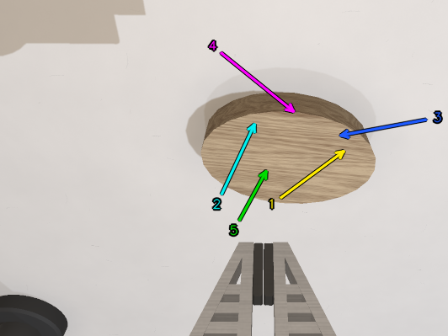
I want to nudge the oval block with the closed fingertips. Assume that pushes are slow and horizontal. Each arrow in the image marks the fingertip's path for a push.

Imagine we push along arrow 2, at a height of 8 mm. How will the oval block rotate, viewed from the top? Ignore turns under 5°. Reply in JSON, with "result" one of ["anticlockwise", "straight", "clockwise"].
{"result": "clockwise"}
